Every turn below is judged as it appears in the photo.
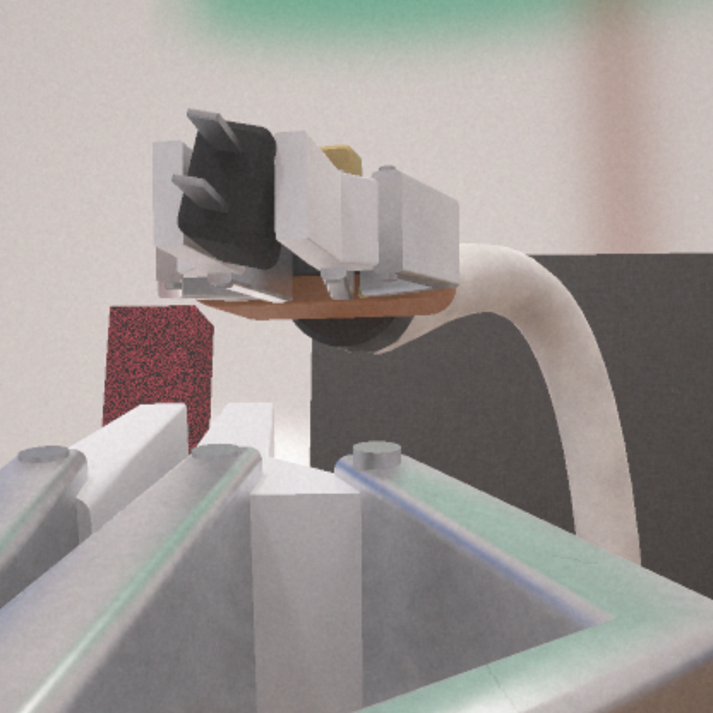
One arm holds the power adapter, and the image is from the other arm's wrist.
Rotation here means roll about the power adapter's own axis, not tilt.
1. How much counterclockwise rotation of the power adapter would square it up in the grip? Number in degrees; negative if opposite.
12.9
